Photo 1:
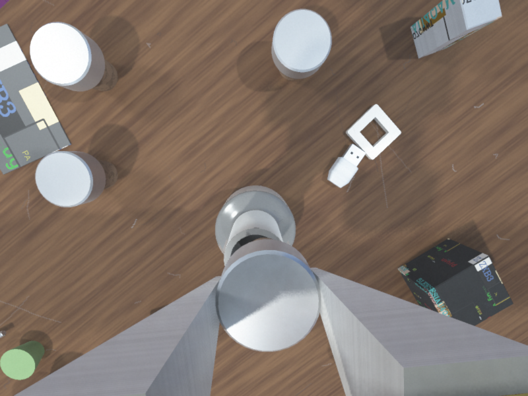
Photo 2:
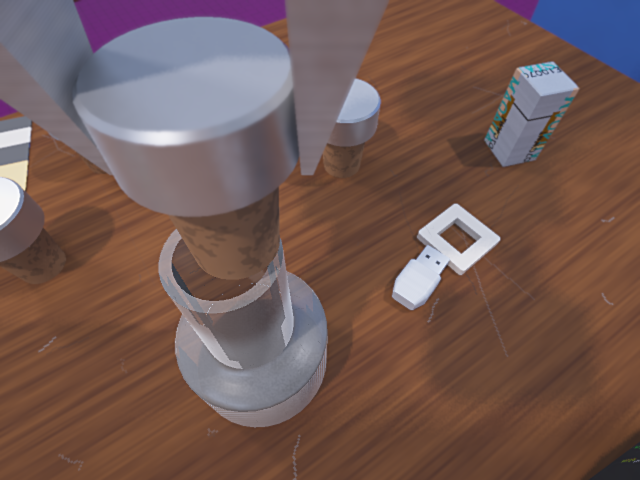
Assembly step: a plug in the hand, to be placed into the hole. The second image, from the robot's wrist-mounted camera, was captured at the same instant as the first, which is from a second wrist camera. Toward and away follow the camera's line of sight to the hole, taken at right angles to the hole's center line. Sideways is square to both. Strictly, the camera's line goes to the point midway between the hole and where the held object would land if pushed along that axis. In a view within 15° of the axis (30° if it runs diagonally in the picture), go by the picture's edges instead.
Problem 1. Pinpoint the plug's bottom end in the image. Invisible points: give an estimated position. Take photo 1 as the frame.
(264, 259)

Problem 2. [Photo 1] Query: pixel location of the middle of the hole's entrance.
(255, 258)

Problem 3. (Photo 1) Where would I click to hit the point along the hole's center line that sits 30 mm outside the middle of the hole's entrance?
(255, 288)

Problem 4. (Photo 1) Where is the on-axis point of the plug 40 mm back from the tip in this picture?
(268, 297)

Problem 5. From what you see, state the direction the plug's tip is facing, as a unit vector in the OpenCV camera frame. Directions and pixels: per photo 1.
[-0.02, -0.09, 1.00]

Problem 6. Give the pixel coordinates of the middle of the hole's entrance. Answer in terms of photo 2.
(221, 255)

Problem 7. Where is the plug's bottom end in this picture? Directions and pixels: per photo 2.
(237, 242)

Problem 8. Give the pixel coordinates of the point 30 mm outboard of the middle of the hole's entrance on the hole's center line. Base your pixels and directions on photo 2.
(186, 170)

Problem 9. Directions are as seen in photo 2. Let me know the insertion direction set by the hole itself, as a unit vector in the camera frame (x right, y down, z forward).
[0.00, 0.55, 0.84]

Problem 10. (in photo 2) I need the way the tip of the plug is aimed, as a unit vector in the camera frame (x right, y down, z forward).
[0.00, 0.60, 0.80]

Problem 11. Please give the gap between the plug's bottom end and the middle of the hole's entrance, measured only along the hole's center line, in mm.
4.1 mm

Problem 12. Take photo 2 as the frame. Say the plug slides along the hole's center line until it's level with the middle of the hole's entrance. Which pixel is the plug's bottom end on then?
(240, 252)

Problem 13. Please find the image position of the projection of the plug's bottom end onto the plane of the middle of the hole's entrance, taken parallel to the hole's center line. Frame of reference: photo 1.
(264, 255)

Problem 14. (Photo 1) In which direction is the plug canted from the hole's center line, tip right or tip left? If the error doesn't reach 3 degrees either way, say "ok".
ok

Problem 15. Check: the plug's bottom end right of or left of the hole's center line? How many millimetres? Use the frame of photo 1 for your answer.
Right, 4.3 mm

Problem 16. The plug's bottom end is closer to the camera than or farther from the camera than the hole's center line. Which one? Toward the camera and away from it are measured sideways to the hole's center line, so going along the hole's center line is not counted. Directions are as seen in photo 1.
Closer

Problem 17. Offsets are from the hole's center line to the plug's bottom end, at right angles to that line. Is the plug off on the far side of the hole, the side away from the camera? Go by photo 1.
No

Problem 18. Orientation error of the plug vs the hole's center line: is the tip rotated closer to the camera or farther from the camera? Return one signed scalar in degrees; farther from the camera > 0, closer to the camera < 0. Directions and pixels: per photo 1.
3.4

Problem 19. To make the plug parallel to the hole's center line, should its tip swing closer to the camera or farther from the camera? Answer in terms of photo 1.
Closer
